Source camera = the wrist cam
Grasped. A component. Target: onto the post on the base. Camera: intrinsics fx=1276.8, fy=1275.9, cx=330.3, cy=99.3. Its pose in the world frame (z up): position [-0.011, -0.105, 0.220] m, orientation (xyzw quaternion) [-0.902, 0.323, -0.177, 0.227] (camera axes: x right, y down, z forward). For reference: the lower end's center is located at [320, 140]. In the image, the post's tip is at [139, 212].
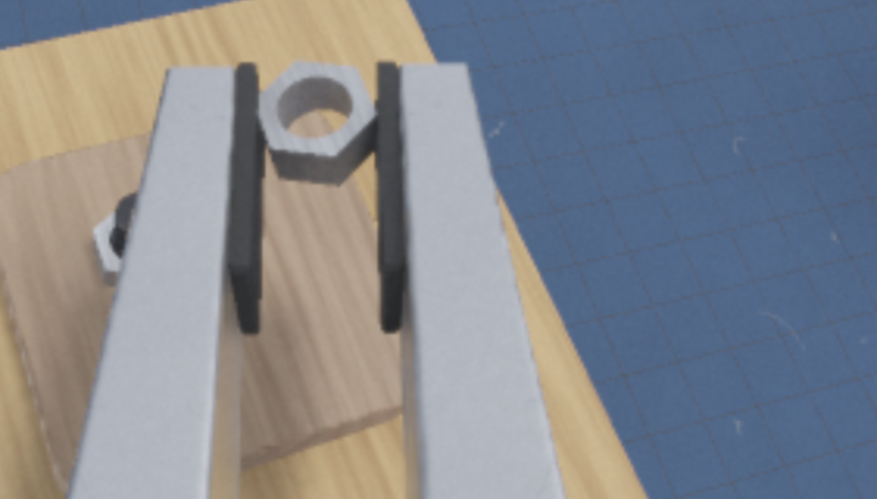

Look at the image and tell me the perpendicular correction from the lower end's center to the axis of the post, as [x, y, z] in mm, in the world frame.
[-3.0, 19.4, 0.0]

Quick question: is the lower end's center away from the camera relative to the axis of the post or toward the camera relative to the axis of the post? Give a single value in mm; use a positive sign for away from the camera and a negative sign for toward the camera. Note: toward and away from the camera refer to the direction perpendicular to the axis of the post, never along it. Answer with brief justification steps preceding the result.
Lower end at [320, 140], post at [139, 212]
Gap along the axis ≈ 41.8 mm
Pushed straight on, it lands at [262, 317]
Its miss has a component of 78.8 px toward the camera
Scale that way ≈ 7.69 px/mm
Offset = 78.8 / 7.69 = 10.2 mm
Answer: -10.2

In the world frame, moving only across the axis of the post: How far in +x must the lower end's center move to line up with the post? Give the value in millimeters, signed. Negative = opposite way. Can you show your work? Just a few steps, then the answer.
Move right ≈ -16.8 mm, along [0.64, -0.76, 0.00]
Move away from the camera ≈ 10.2 mm, along [0.76, 0.64, 0.00]
x: -16.8 × 0.64 + 10.2 × 0.76 = -3.0 mm
Answer: -3.0

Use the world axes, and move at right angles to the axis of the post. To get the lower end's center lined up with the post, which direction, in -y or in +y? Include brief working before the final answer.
Move right ≈ -16.8 mm, along [0.64, -0.76, 0.00]
Move away from the camera ≈ 10.2 mm, along [0.76, 0.64, 0.00]
y: -16.8 × -0.76 + 10.2 × 0.64 = 19.3 mm
Answer: +y
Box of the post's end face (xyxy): [115, 191, 163, 234]
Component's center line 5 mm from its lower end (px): [314, 107]
